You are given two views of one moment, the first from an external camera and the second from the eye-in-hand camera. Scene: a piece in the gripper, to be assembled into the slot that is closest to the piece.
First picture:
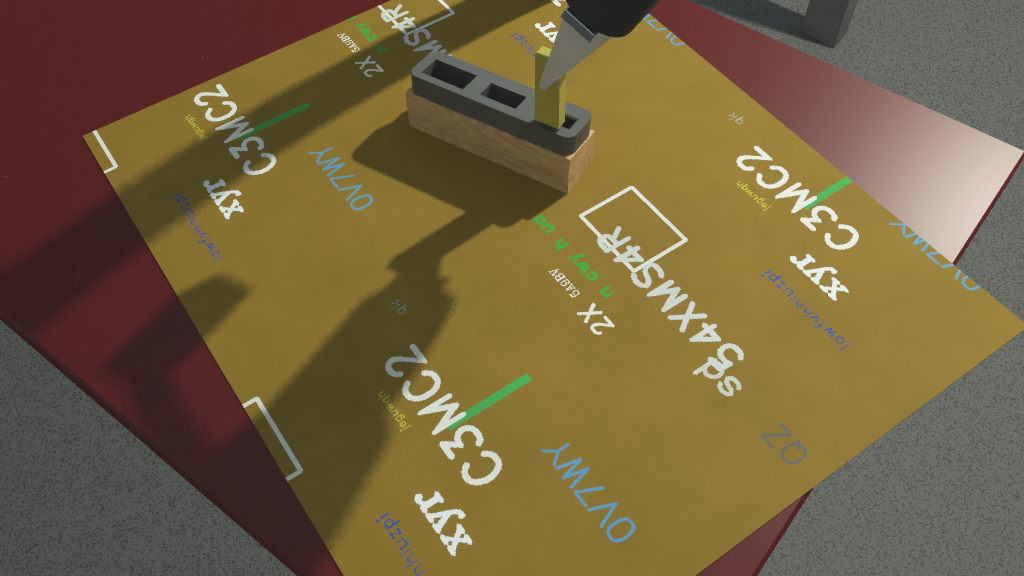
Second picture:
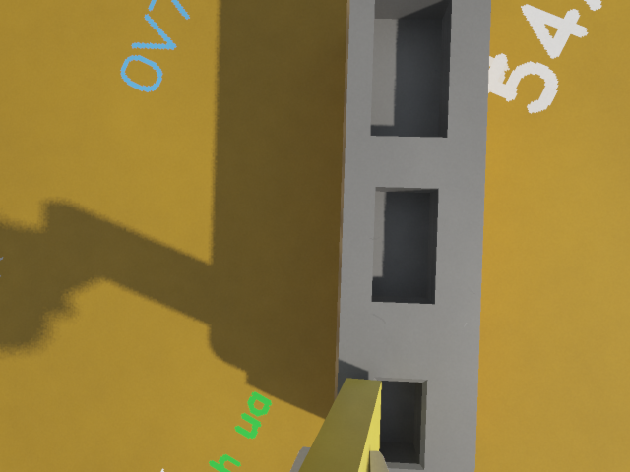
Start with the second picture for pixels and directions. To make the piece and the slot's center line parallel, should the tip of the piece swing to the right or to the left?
Left

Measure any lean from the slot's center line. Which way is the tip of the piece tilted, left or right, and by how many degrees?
Right, 7 degrees

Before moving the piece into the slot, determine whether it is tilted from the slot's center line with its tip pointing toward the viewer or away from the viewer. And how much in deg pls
Away, 2°

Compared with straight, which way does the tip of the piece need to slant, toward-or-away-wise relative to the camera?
Toward the camera

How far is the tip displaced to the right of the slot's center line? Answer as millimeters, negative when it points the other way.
-8.2

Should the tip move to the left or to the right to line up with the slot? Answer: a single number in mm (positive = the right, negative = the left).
8.2

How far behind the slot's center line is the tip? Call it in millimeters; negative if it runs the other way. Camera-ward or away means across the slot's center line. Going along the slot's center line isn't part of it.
-4.2

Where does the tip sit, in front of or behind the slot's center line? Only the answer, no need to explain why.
In front
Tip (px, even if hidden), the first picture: (550, 121)
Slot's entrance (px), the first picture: (559, 118)
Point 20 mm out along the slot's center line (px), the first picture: (562, 93)
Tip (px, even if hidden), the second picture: (363, 414)
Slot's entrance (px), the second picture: (399, 423)
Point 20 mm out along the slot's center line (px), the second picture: (407, 456)
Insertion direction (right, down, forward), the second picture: [0.06, 0.00, 1.00]
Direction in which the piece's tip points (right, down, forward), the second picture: [0.18, 0.01, 0.98]
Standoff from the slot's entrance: 2.2 mm
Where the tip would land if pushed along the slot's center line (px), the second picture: (362, 411)
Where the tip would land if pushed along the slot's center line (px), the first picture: (549, 124)

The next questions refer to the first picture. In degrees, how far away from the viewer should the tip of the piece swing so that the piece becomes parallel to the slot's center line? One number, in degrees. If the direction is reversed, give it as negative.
-6

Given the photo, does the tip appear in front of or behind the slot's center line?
In front

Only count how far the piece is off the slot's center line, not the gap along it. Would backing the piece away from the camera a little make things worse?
No
